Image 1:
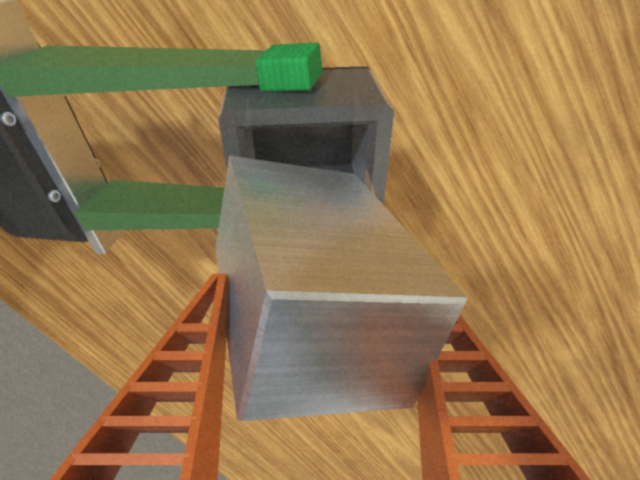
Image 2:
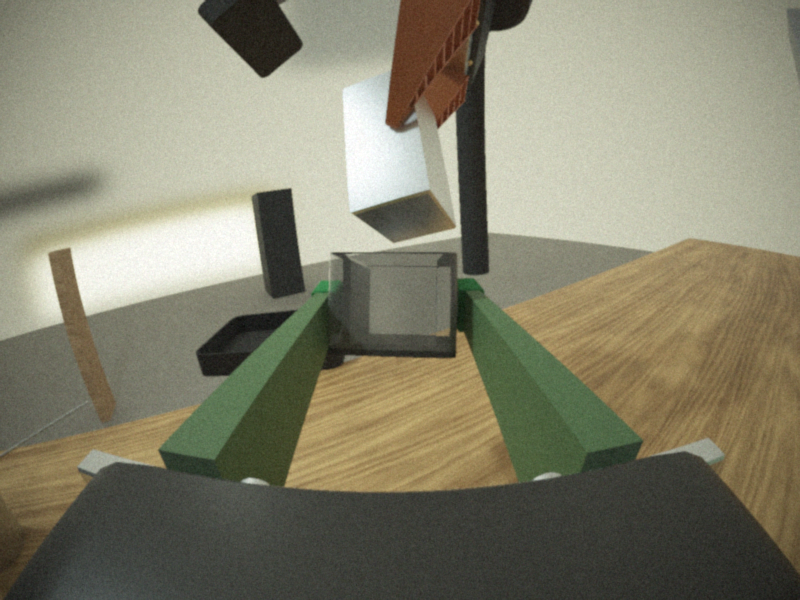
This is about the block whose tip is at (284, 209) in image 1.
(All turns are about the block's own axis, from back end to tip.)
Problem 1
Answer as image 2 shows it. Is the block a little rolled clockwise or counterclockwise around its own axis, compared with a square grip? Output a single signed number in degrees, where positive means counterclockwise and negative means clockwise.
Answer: 14

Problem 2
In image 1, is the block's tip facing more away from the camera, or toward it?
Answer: away
